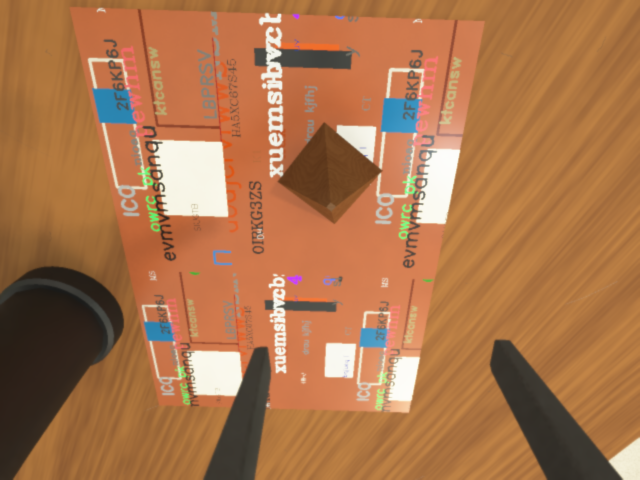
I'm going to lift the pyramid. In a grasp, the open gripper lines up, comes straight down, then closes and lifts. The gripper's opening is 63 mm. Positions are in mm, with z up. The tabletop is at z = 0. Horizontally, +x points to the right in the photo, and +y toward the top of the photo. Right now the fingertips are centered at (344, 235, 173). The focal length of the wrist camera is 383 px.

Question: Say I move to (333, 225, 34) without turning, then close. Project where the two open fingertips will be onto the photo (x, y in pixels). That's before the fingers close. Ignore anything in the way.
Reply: (281, 209) and (383, 205)

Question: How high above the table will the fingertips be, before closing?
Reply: 34 mm

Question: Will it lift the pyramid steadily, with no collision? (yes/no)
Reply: no
